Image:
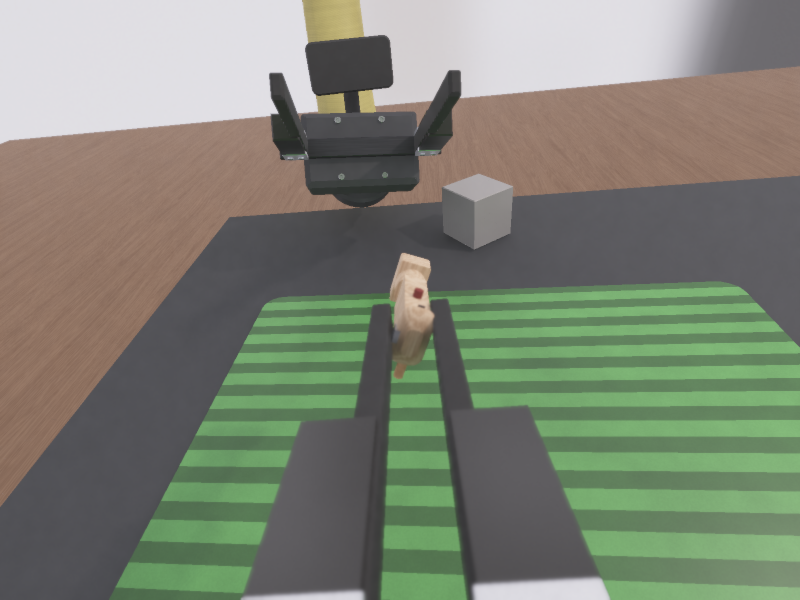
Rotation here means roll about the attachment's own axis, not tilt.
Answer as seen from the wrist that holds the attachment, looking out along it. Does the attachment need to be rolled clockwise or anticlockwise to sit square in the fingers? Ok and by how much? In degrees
22° anticlockwise
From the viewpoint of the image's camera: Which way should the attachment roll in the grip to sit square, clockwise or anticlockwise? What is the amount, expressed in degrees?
22° anticlockwise
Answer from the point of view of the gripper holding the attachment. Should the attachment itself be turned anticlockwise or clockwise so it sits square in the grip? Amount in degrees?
22° anticlockwise
